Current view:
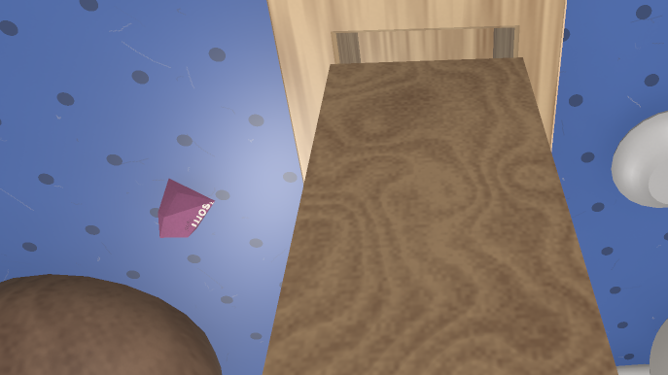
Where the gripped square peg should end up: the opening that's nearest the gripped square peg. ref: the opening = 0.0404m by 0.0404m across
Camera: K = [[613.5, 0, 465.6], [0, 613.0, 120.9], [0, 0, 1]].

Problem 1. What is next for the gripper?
It's lined up and straight, so guide it straight in.

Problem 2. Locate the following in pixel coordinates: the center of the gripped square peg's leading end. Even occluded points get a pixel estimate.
(430, 134)

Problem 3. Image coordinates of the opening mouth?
(429, 106)

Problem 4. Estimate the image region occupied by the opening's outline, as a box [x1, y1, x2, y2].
[335, 29, 515, 174]

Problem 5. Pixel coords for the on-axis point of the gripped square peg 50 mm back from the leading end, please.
(437, 316)

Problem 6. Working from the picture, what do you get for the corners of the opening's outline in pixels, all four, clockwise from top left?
(335, 35), (515, 29), (508, 167), (354, 174)

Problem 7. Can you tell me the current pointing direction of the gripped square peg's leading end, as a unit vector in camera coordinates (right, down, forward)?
[-0.07, -0.57, 0.82]

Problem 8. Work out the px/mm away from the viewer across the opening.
3.4

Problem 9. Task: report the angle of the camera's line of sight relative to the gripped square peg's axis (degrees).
36°

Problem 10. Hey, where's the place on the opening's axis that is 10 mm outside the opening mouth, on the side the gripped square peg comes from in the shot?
(430, 130)

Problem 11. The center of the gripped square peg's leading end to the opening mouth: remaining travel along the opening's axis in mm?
11 mm

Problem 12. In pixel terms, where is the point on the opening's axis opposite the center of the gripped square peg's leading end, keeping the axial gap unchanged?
(430, 134)

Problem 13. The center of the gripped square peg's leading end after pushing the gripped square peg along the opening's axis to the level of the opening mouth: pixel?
(429, 107)
